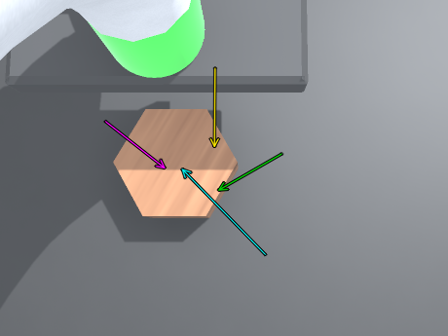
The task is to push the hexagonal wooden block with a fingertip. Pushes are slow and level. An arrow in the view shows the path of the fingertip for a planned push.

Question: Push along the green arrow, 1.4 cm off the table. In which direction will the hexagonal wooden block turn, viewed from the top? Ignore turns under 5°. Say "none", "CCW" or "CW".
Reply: CW
